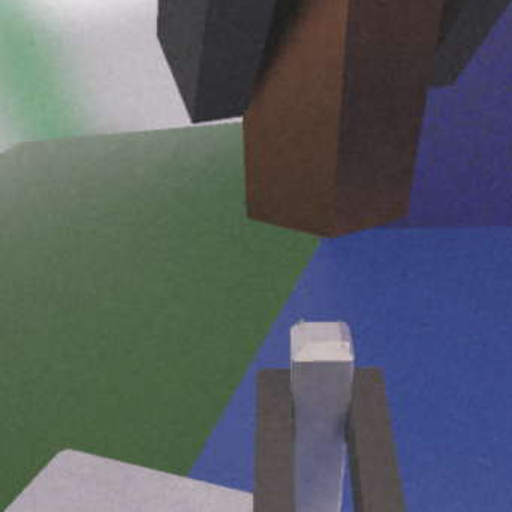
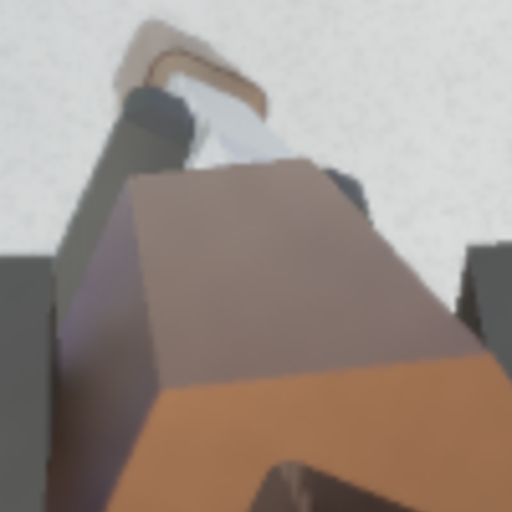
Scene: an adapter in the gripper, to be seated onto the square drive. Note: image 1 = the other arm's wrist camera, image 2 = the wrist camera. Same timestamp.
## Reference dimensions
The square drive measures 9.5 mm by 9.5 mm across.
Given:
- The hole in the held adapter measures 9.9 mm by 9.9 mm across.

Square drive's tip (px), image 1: (321, 332)
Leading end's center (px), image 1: (323, 201)
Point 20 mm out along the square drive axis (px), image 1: (327, 200)
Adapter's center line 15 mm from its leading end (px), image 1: (331, 55)
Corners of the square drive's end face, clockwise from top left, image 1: (296, 318), (344, 318), (349, 346), (297, 346)
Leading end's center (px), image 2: (232, 319)
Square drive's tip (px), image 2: (244, 221)
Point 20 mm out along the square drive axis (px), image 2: (269, 267)
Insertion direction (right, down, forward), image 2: [0.00, -0.23, 0.97]
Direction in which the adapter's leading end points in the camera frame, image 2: [-0.01, -0.26, 0.97]
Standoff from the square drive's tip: 21 mm
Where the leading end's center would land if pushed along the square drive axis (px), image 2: (212, 262)
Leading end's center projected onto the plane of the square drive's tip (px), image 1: (317, 345)

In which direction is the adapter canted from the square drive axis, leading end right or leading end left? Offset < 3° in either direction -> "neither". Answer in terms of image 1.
neither

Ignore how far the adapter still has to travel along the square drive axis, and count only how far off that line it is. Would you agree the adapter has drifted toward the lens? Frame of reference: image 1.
Yes

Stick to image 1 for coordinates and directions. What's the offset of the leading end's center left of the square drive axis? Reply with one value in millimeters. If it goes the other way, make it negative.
+1

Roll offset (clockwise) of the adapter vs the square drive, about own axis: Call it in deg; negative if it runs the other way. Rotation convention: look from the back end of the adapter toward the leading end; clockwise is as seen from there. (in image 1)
-0.9

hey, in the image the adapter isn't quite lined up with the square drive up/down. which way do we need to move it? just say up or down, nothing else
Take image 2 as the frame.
up

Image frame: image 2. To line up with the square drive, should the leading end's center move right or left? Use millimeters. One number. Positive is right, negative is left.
+2
